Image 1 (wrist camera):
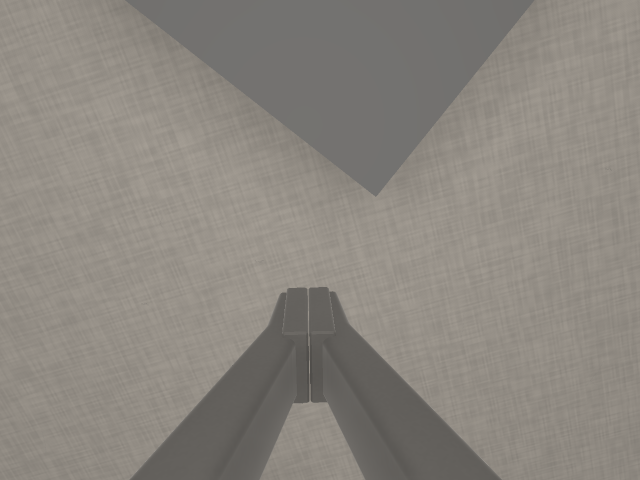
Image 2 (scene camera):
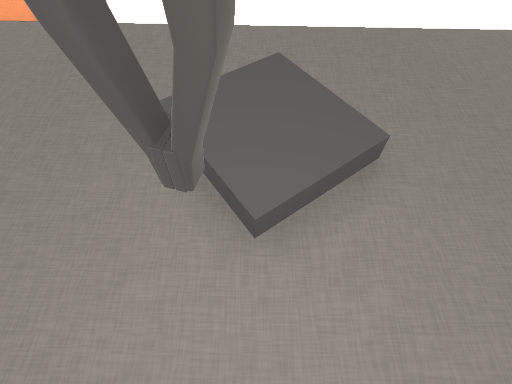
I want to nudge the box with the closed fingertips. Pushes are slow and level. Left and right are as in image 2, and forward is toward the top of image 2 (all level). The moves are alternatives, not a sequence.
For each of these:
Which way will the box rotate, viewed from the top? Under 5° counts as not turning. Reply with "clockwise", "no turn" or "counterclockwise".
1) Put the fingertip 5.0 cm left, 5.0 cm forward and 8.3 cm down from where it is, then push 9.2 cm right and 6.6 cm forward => no turn
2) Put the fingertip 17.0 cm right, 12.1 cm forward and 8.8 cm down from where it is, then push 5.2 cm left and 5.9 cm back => clockwise
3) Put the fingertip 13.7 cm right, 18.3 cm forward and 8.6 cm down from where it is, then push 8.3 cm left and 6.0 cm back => no turn
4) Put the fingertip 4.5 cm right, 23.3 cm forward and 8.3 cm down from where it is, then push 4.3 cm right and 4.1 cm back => clockwise
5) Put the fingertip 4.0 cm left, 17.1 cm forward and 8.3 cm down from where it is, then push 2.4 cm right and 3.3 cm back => counterclockwise
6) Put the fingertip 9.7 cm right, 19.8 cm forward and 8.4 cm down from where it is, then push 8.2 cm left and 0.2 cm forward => counterclockwise
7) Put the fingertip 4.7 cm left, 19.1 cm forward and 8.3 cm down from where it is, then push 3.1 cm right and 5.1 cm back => counterclockwise
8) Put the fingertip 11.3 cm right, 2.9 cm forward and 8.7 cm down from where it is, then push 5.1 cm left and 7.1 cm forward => no turn
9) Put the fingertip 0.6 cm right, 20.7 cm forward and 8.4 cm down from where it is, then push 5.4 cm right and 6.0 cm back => clockwise
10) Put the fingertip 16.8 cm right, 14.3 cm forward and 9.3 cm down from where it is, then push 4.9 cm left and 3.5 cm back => clockwise
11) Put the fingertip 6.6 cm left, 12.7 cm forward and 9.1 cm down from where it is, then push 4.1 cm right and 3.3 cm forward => clockwise
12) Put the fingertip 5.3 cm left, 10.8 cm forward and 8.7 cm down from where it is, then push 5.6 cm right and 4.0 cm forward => clockwise
